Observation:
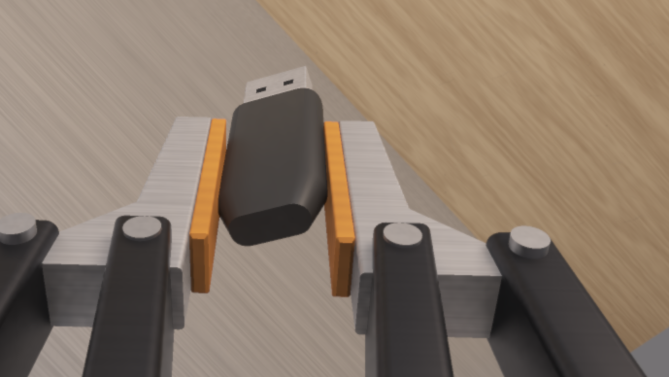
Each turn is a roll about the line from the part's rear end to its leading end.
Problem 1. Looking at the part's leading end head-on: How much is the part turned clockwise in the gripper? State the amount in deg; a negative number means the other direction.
19
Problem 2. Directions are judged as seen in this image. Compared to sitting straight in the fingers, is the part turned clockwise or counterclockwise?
Counterclockwise
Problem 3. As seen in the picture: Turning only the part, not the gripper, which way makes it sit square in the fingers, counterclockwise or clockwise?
Clockwise
